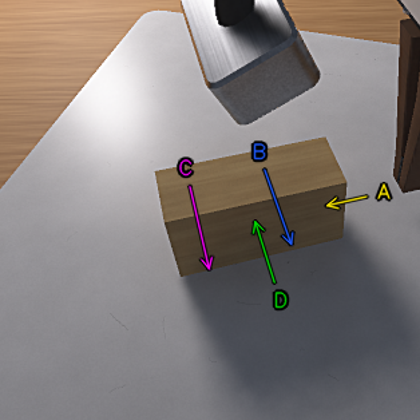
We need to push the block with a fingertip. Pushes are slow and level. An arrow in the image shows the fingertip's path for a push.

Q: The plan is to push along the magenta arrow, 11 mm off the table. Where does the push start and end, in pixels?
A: From [189, 186] to [209, 268]

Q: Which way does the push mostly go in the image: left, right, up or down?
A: down

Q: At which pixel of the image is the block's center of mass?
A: [253, 206]

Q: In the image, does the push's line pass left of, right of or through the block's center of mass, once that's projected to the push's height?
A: Left of it

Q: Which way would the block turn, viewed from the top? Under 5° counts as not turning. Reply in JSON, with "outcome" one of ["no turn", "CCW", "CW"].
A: {"outcome": "CCW"}
